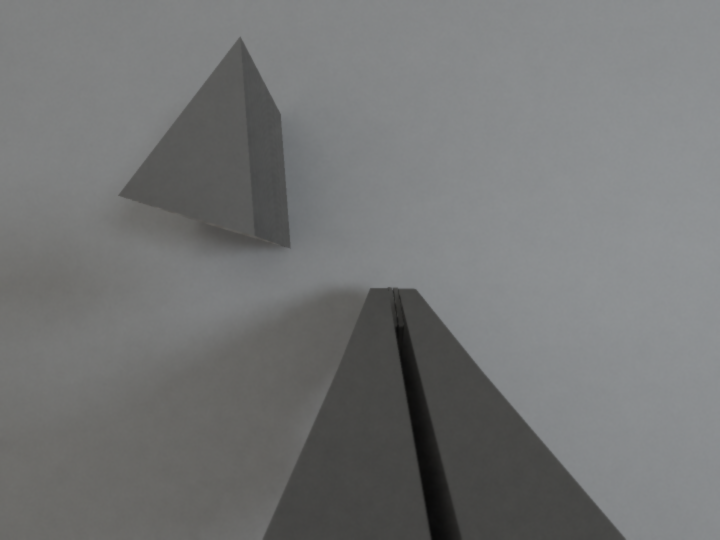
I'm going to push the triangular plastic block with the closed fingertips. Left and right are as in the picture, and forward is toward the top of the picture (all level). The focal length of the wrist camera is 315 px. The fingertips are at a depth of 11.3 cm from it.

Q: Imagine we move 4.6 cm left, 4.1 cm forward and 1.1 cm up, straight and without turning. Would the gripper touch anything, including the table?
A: Yes.

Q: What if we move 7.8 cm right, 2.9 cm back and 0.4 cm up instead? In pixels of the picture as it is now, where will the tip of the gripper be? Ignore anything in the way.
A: (619, 395)
